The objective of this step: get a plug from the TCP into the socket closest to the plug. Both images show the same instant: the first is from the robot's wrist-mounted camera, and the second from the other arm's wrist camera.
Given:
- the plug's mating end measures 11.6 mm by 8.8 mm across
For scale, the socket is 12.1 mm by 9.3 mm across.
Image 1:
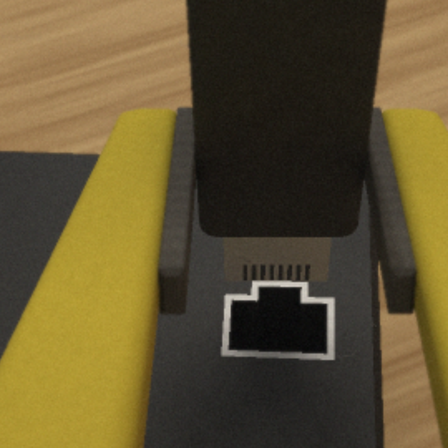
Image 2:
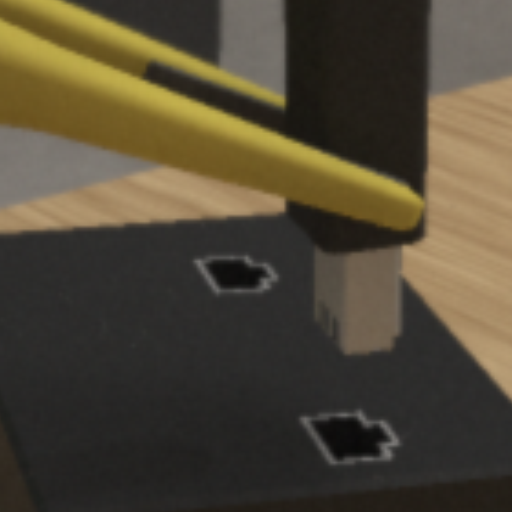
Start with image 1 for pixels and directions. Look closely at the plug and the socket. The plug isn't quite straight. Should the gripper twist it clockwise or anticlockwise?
clockwise

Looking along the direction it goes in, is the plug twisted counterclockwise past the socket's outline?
Yes.

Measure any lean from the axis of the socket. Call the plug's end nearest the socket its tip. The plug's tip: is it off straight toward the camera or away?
Away, by 3°.

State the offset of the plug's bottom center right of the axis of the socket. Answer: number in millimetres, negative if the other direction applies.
-0.7

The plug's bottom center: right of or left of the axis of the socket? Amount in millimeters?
Left, 0.7 mm
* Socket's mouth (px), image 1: (278, 326)
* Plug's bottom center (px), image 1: (275, 257)
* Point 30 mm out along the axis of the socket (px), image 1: (284, 179)
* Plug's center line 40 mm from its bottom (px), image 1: (283, 25)
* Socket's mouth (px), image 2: (346, 437)
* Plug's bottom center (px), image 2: (353, 334)
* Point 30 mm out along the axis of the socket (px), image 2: (358, 226)
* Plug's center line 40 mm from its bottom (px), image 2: (355, 38)
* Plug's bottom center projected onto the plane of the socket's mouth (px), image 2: (347, 435)
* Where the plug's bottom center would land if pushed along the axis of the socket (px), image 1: (273, 323)

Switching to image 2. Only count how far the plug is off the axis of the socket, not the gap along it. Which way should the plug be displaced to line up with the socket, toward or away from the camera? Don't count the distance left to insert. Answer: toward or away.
toward

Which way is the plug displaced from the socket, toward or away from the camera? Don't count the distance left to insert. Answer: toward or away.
away
